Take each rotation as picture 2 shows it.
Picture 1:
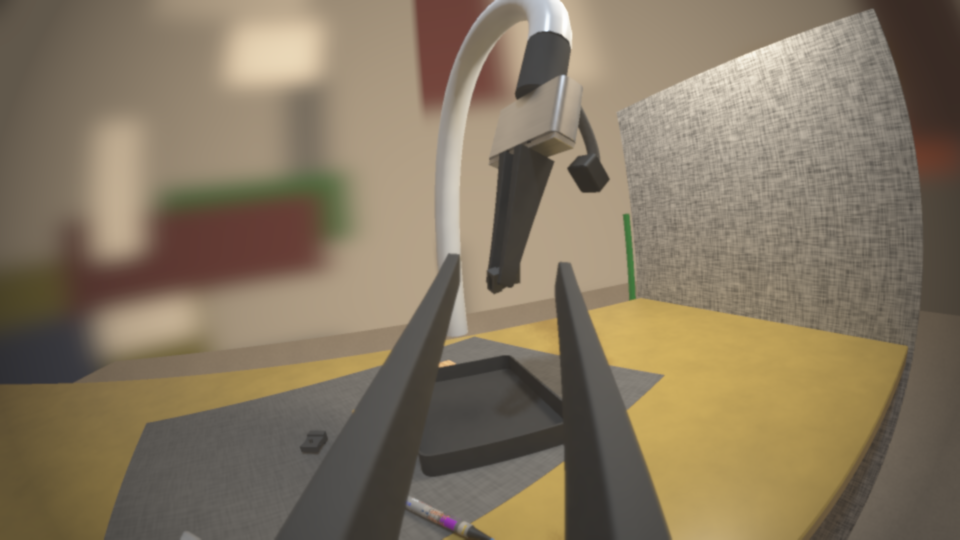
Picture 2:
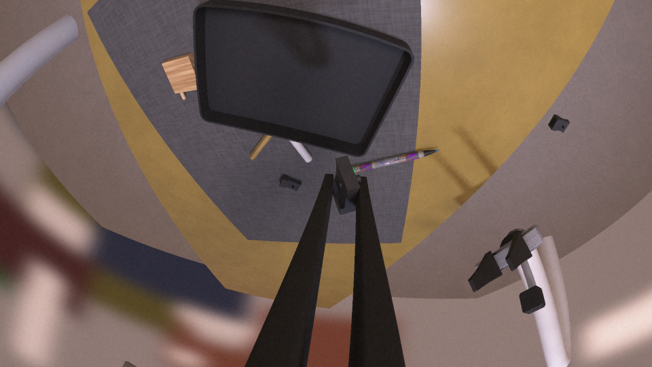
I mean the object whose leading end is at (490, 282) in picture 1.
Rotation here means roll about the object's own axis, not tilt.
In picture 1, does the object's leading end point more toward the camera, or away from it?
Toward

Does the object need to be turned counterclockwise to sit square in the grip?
No
